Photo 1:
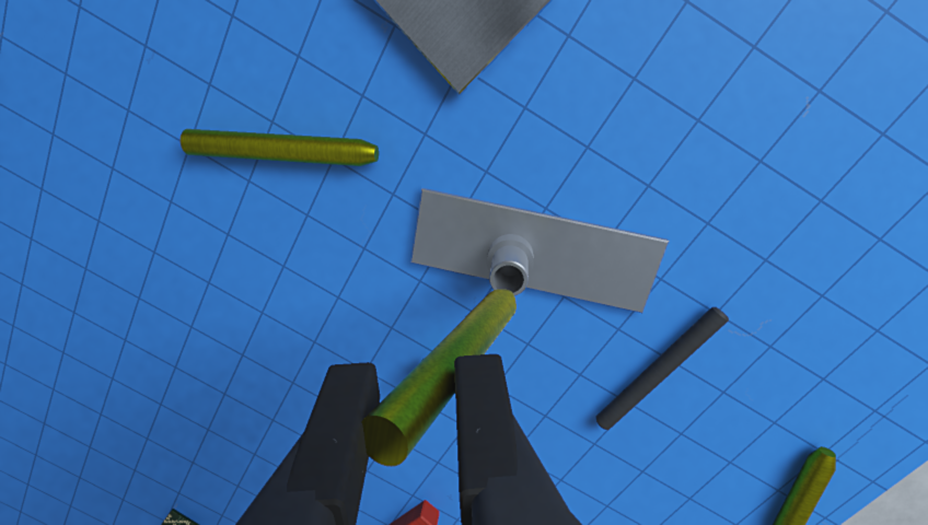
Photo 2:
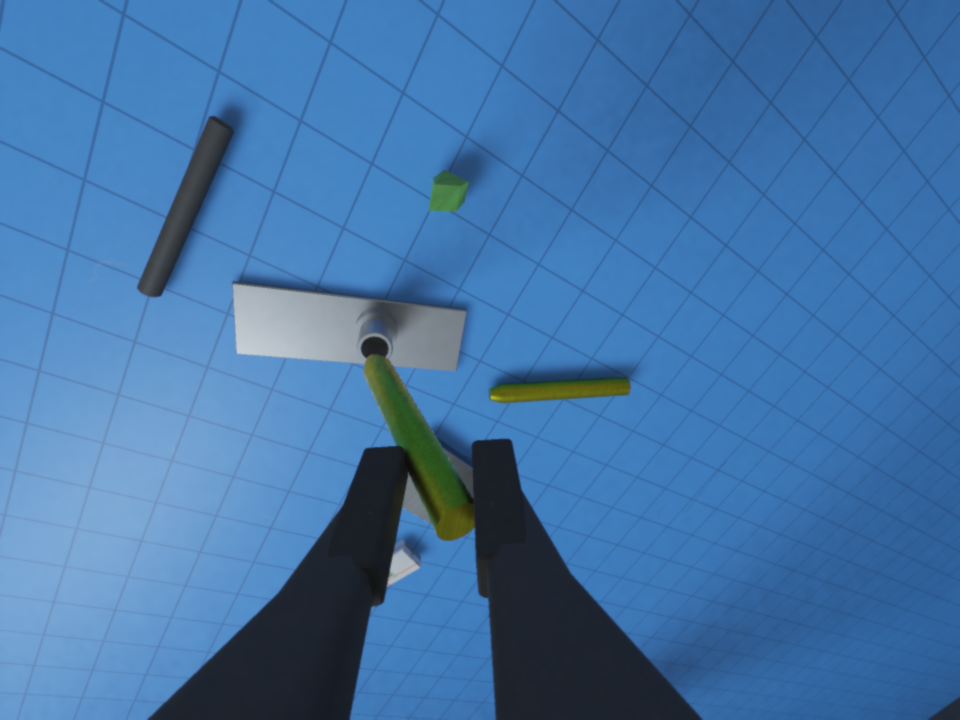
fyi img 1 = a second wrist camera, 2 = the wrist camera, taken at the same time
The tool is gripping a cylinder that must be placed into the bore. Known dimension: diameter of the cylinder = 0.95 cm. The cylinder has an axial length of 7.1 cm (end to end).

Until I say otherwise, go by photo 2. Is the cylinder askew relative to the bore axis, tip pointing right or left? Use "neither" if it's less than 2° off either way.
left
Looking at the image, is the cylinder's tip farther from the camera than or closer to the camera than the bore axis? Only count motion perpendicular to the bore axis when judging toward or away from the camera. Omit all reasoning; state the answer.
closer
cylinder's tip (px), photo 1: (506, 298)
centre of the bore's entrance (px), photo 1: (508, 279)
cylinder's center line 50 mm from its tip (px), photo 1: (435, 379)
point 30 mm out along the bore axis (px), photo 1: (505, 322)
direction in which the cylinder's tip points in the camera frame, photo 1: [0.37, -0.26, 0.89]
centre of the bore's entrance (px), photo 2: (374, 348)
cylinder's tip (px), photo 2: (374, 361)
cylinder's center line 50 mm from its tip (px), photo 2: (423, 455)
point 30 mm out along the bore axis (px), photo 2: (371, 388)
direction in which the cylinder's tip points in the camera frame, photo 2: [-0.44, -0.44, 0.78]
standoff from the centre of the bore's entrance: 12.9 mm
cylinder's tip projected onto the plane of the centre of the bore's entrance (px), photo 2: (375, 346)
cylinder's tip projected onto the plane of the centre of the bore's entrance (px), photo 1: (507, 281)
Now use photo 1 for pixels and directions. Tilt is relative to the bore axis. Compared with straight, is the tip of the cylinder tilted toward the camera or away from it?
The tip is tilted 3.3° away from the camera.
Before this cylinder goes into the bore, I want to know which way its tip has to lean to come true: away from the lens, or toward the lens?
Toward the lens
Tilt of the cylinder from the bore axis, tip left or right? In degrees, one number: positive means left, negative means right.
-15.0
